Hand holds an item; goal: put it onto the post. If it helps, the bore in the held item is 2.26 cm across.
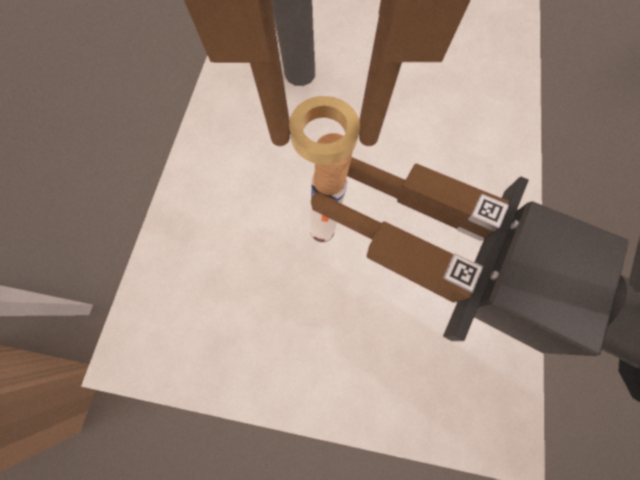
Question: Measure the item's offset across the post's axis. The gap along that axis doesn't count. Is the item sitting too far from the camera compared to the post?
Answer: No
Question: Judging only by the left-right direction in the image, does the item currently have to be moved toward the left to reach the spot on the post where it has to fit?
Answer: No
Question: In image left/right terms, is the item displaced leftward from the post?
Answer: Yes
